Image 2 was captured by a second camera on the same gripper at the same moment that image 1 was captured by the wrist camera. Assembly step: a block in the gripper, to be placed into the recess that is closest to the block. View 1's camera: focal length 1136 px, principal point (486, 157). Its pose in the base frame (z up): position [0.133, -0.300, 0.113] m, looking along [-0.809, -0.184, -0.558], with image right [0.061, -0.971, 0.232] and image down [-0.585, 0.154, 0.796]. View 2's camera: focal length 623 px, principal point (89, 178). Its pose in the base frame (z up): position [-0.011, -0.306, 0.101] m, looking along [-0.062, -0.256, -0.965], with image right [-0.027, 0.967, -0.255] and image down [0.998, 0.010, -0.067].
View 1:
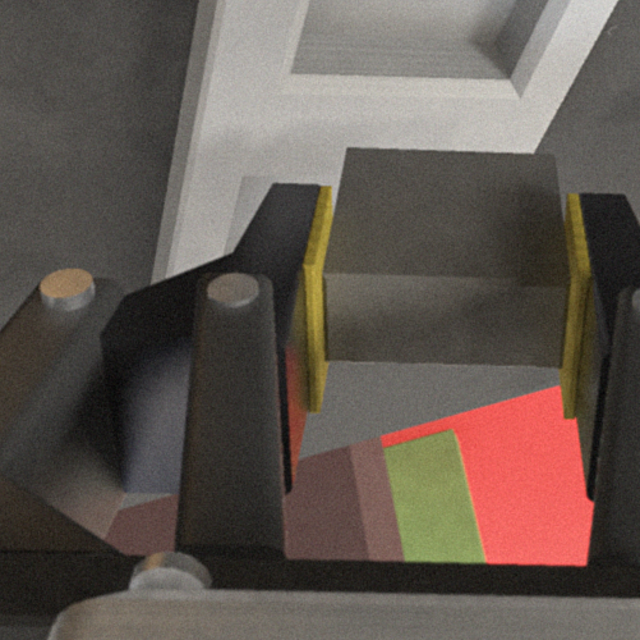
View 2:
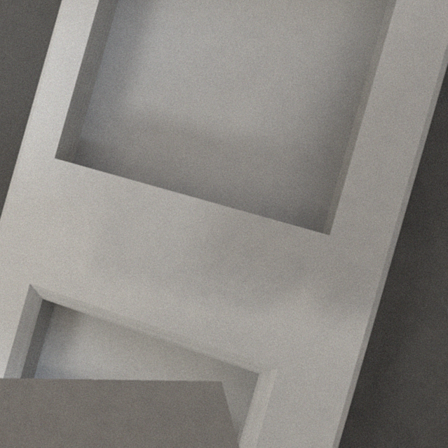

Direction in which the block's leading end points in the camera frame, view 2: [0.02, -0.36, 0.93]
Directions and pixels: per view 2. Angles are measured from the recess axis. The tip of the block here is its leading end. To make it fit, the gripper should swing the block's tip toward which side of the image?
Right
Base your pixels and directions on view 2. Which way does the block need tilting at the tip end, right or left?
Right
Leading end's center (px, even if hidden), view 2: (96, 420)
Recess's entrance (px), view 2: (125, 400)
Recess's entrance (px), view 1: (424, 42)
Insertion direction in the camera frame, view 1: [-0.23, -0.80, 0.56]
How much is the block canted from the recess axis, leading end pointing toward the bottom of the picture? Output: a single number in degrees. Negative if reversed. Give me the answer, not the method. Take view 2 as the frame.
-25
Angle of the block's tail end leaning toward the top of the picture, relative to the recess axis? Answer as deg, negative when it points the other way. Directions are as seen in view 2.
-25
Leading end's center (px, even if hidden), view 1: (449, 188)
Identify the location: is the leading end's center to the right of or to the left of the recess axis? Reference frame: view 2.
Right
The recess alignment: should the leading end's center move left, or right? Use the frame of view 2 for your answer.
Left
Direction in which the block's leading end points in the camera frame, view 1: [-0.01, -0.49, 0.87]
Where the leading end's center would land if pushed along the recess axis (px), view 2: (133, 373)
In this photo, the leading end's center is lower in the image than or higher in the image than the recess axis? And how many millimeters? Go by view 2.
3.8 mm higher
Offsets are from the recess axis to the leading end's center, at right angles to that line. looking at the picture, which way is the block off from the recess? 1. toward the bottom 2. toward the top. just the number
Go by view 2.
2
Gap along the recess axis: 21.8 mm
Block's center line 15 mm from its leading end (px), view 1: (447, 254)
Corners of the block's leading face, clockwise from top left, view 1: (351, 148), (549, 155), (544, 226), (352, 220)
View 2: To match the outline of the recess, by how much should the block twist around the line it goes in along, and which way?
Clockwise, 13°.
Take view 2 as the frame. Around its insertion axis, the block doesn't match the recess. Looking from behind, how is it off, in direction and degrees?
Counter-clockwise by 13°
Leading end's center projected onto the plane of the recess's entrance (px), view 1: (416, 62)
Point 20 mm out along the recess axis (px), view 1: (455, 159)
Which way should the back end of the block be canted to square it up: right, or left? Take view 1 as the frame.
It should be canted right.
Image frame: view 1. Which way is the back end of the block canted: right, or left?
It's canted left.
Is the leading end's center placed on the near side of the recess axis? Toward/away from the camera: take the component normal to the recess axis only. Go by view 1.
No
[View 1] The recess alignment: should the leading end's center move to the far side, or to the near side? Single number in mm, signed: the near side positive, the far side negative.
3.6
